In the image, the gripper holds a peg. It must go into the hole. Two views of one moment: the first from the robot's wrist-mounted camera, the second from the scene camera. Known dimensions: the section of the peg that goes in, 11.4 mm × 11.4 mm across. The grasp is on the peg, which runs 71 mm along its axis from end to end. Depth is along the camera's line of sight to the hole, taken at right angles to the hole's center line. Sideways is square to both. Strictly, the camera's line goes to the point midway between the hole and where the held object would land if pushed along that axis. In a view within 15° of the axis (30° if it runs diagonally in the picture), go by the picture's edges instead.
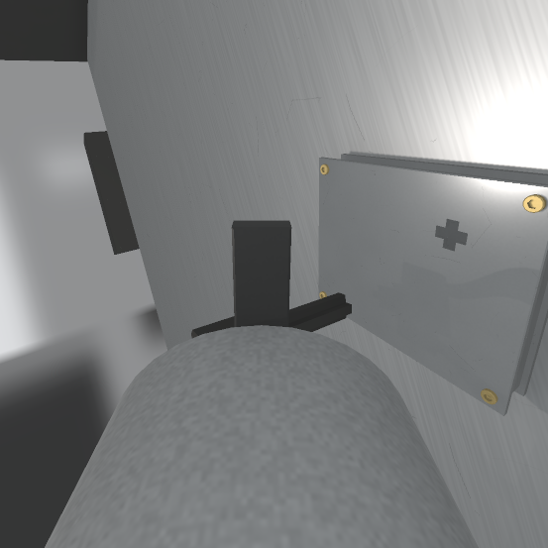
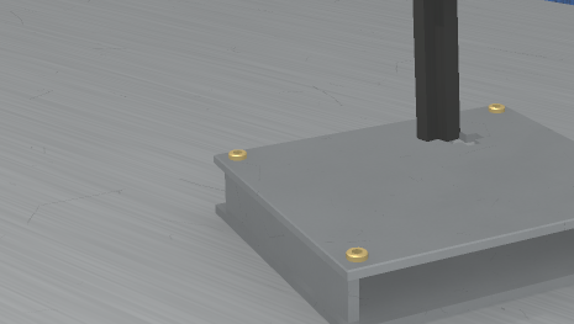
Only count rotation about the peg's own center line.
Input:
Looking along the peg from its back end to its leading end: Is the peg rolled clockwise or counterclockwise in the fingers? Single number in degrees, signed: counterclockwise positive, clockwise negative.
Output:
10

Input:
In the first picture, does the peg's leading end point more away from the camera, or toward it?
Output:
Away

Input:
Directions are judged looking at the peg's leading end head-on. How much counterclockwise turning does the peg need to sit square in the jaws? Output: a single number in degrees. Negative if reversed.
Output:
10

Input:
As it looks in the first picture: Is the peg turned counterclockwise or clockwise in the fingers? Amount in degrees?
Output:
Counterclockwise, 10 degrees
